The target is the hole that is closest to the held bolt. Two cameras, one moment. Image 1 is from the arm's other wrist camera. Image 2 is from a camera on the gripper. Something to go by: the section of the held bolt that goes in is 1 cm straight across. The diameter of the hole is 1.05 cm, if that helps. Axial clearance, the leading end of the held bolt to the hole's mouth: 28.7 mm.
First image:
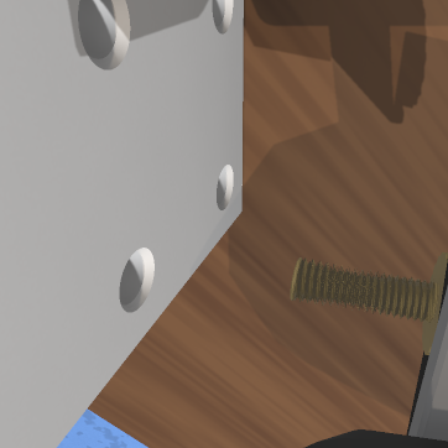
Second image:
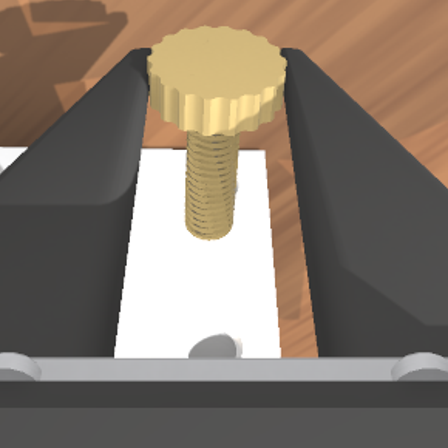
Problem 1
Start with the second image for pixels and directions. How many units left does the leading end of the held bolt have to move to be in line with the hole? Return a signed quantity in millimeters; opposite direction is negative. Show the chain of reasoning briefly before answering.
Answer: Leading end at (208, 222), hole at (211, 347)
Gap along the axis ≈ 28.7 mm
Pushed straight in, it lands at (208, 313)
Its miss has a component of 3.5 px left
Scale that way ≈ 4.59 px/mm
Offset = 3.5 / 4.59 = 0.8 mm
Answer: -0.8
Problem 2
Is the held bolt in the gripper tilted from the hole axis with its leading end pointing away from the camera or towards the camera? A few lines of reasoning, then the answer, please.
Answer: If it were straight, the held bolt would be seen about 42° from end-on
It's seen about 44° from end-on
Its rear end leans 44 - 42 = 2° away from the camera, so its leading end points towards the camera
Answer: Towards
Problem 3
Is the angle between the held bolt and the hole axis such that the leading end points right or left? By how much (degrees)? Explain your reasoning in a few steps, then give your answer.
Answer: Leading end at (208, 222)
30 mm back along its center line: (215, 100)
If it were straight, that would be at (209, 104)
The difference has a component of 6.1 px right
At about 5.62 px/mm, that's 6.1 / 5.62 = 1.1 mm
Its rear end leans asin(1.1 / 30) = 2° that way, so its leading end points left
Answer: 2 degrees left
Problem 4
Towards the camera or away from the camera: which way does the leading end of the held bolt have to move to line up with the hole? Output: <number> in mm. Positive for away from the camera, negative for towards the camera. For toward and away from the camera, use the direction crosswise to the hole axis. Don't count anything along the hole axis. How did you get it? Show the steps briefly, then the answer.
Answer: The second image: leading end at (208, 222), hole at (211, 347)
The first image: leading end at (294, 278), hole at (138, 280)
Let g be the gap along the axis, d the offset away from the second image's camera, and s the offset to the right in the second image
s ≈ -0.8 mm
In the second image it looks 22.2 mm out along the axis: 0.54 g + 0.84 d = 22.2
In the first image it looks 28.5 mm out along the axis: 0.91 g + 0.31 d + 0.26 s = 28.5
Solving: g = 28.9 mm, d = 7.9 mm
Answer: -7.9
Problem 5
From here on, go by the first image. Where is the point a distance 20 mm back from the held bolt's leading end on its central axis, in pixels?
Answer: (384, 294)
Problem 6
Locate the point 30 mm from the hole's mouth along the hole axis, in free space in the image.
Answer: (291, 304)
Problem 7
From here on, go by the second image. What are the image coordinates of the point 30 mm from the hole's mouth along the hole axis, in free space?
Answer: (212, 251)
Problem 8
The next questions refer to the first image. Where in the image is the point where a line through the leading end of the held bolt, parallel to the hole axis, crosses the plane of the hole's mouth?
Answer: (157, 255)
